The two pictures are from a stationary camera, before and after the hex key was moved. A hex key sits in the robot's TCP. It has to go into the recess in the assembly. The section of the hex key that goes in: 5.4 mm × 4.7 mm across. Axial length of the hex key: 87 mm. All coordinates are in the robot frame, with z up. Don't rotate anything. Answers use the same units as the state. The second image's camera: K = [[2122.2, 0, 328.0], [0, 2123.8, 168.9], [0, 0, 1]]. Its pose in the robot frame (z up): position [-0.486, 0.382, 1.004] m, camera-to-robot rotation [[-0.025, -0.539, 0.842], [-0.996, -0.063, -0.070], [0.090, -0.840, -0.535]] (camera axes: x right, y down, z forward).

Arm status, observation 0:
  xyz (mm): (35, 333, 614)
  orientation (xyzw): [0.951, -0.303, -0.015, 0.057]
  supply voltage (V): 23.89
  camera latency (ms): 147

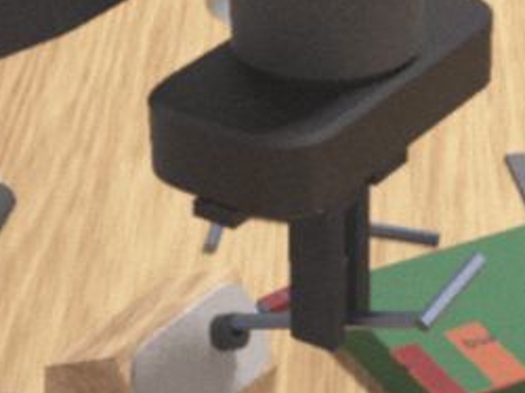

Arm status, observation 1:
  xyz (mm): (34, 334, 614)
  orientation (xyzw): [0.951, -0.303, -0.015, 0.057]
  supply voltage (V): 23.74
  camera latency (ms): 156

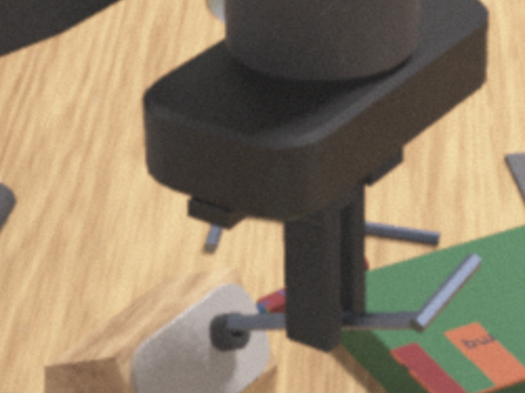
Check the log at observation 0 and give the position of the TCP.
(35, 333, 614)

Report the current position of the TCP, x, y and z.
(34, 334, 614)

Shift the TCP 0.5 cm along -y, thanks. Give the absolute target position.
(34, 329, 614)

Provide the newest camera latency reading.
156 ms
